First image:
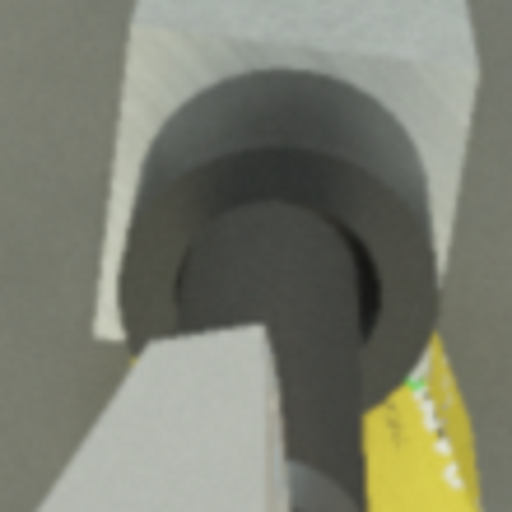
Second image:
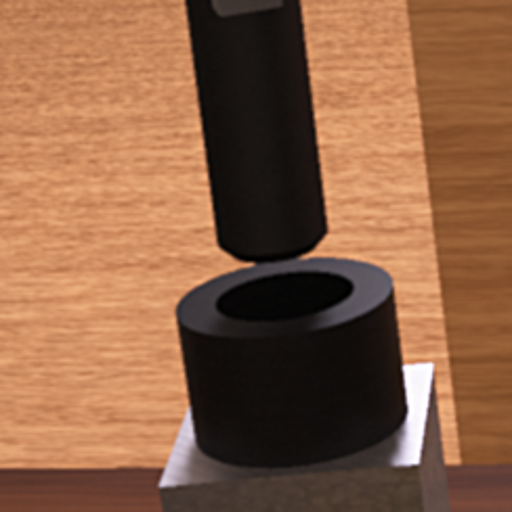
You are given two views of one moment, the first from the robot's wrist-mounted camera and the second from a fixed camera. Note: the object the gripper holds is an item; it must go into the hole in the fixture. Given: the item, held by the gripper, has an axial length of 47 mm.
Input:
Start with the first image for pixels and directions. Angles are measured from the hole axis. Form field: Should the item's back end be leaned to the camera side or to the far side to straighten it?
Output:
The back end should be leaned 2° to the far side.
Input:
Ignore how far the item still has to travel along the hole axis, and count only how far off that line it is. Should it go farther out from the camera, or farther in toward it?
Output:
Farther out from the camera, 5 mm.
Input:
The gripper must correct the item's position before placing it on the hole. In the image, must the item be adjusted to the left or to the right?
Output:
To the right
